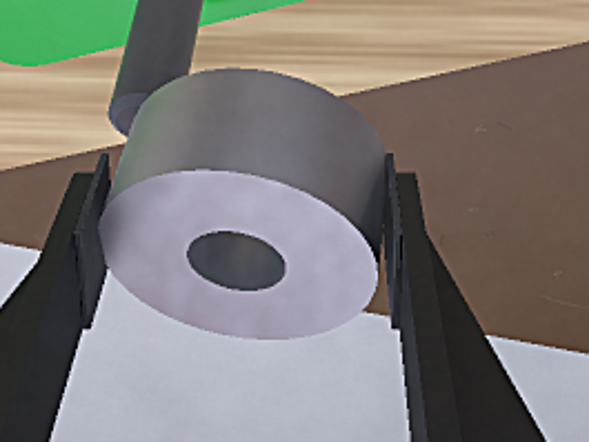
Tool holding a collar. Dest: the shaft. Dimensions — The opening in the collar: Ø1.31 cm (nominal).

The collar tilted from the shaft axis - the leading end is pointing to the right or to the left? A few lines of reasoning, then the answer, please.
Leading end at (259, 158)
10 mm back along its center line: (246, 215)
If it were straight, that would be at (252, 215)
The difference has a component of 5.5 px to the left
At about 7.4 px/mm, that's 5.5 / 7.4 = 0.7 mm
Its back end leans asin(0.7 / 10) = 4° that way, so its leading end points to the right
So: Right

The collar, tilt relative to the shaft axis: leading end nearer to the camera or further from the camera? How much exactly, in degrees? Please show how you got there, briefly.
If it were straight, the collar would be seen about 50° from end-on
It's seen about 51° from end-on
Its back end leans 51 - 50 = 1° further from the camera, so its leading end points nearer to the camera
So: Nearer, 1 degree
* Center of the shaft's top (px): (142, 124)
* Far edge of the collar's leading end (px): (242, 233)
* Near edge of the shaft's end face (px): (144, 106)
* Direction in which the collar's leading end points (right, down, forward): [0.13, -0.67, 0.73]
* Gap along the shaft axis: 3.3 mm
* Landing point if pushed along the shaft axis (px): (261, 140)
